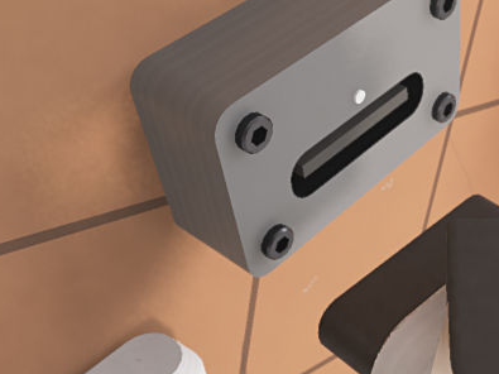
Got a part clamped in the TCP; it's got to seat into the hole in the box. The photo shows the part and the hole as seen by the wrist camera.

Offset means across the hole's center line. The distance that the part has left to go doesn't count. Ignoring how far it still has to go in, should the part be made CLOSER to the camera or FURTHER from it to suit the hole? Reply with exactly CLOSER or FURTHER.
FURTHER
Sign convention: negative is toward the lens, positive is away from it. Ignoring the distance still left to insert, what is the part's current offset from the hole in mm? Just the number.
-14
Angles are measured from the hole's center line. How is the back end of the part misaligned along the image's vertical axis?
Tilted down
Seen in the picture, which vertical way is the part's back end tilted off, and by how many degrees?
Down, 3°
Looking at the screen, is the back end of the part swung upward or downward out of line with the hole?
downward
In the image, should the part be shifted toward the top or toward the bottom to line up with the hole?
Toward the top
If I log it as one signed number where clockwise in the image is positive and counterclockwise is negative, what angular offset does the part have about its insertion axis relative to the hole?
2°
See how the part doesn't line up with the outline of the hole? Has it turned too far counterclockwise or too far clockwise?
clockwise
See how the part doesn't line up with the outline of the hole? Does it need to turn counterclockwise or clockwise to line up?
counterclockwise
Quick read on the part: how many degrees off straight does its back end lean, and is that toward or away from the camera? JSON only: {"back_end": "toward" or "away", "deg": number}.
{"back_end": "toward", "deg": 3}
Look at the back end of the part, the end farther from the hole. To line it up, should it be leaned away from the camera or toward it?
Away
